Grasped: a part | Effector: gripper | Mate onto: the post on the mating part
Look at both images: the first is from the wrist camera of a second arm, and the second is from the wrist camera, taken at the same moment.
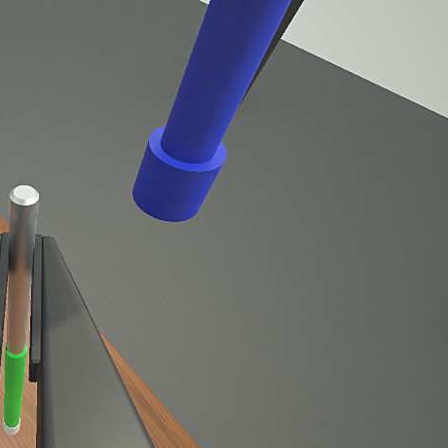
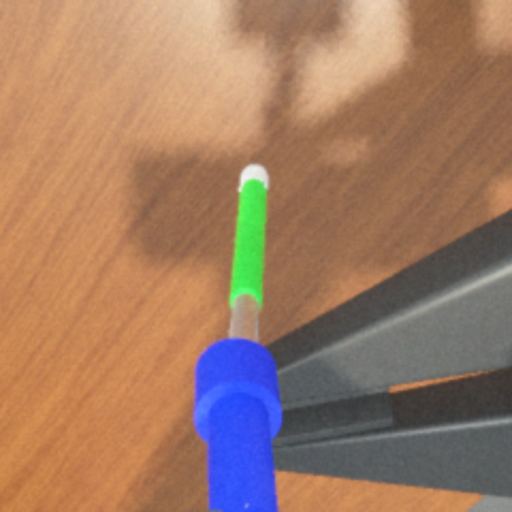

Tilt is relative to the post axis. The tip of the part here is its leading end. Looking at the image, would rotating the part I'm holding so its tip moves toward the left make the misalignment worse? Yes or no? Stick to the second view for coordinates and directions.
Yes
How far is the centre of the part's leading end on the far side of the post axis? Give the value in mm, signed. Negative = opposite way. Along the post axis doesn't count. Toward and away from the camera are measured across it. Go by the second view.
-24.9
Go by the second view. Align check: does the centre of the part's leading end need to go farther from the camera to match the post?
Yes
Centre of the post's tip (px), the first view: (24, 192)
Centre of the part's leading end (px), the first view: (165, 198)
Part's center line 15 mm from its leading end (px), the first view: (197, 122)
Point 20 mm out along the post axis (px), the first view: (29, 92)
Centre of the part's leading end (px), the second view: (235, 373)
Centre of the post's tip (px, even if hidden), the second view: (233, 485)
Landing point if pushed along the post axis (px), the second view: (237, 351)
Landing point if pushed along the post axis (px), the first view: (155, 222)
